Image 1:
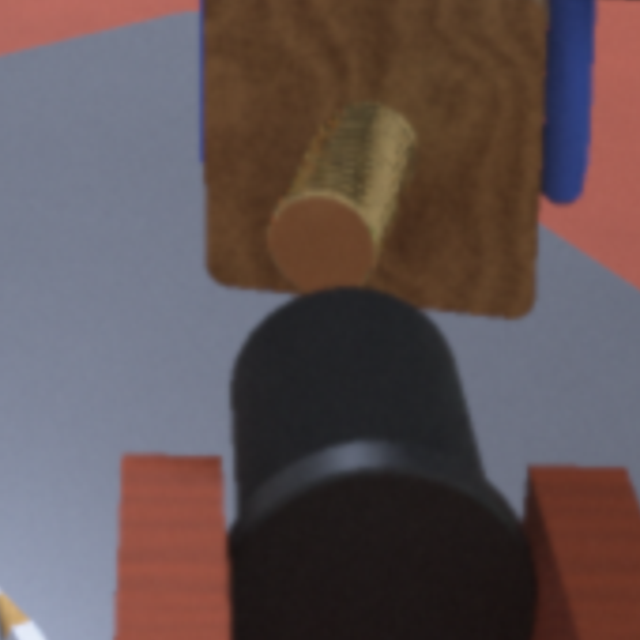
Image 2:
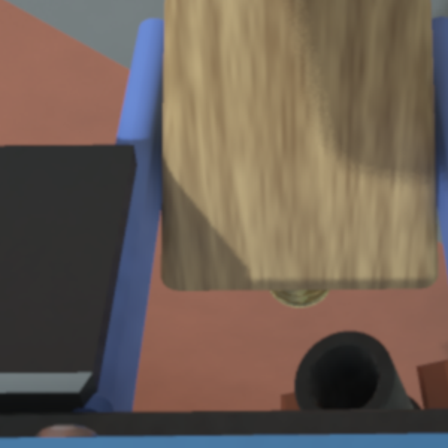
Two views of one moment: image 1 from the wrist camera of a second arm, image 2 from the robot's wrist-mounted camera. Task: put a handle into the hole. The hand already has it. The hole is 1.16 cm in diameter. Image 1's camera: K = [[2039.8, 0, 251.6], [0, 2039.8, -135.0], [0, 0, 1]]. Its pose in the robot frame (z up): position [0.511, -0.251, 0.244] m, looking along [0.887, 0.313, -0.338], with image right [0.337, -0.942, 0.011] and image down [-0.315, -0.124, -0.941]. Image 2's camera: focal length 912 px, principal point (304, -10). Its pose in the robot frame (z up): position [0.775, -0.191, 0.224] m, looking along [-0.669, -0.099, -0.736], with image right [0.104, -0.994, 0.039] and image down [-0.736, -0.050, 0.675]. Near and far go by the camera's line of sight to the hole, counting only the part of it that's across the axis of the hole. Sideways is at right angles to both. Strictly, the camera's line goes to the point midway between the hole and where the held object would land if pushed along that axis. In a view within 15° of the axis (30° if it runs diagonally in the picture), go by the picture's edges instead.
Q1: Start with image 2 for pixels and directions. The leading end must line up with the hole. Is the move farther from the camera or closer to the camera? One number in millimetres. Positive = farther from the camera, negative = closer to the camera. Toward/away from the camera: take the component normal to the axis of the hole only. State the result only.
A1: -1.4
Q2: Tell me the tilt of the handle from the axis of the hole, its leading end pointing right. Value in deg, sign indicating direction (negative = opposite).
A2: -15.1
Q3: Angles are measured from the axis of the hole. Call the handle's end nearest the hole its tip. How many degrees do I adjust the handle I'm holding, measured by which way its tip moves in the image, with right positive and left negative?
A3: 15.1°
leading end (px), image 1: (322, 245)
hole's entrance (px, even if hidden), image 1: (343, 387)
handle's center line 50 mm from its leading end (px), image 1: (417, 47)
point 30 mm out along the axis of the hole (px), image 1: (315, 206)
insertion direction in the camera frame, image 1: [0.04, 0.28, -0.96]
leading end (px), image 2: (299, 278)
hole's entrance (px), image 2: (343, 377)
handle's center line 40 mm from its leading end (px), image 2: (298, 76)
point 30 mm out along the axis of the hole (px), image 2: (289, 273)
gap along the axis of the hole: 26.0 mm
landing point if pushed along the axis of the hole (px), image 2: (344, 367)
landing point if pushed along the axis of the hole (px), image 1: (347, 407)
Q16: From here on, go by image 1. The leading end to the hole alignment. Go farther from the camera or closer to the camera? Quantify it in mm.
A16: closer, 1.7 mm
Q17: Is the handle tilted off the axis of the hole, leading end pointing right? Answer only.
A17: no
